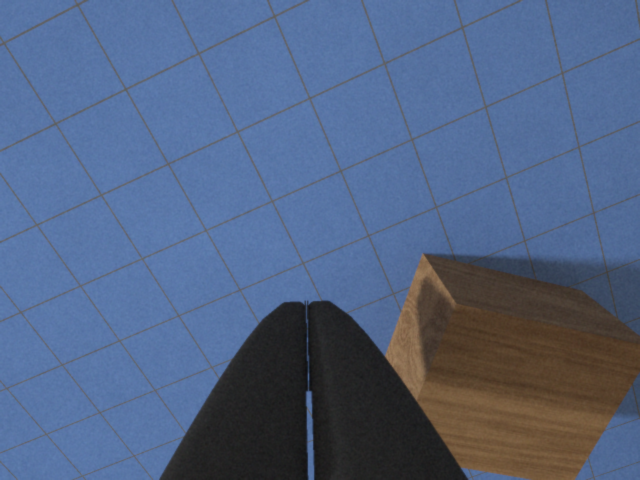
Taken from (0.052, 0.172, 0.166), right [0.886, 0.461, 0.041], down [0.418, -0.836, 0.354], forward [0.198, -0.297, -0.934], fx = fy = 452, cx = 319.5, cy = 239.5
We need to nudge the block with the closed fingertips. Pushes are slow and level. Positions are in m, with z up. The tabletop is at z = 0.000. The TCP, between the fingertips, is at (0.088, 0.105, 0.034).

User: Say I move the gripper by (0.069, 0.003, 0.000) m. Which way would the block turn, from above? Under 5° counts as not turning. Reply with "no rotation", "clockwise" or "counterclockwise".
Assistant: no rotation
